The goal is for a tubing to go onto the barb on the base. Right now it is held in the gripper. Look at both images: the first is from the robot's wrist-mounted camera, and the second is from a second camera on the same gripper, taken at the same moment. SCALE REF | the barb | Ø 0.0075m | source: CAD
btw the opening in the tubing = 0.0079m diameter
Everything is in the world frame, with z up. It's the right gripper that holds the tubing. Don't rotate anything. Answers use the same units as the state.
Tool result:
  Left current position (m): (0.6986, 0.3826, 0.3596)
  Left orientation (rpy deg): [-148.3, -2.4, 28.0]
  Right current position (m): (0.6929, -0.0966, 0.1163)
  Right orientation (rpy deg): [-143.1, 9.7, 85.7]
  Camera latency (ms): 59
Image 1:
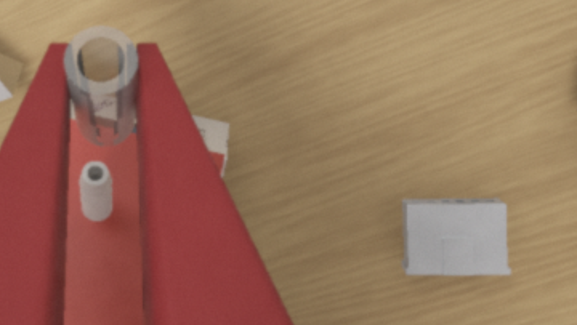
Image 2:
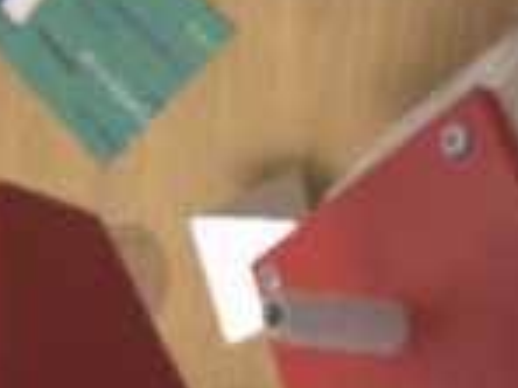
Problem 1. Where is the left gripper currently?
(0.6986, 0.3826, 0.3596)
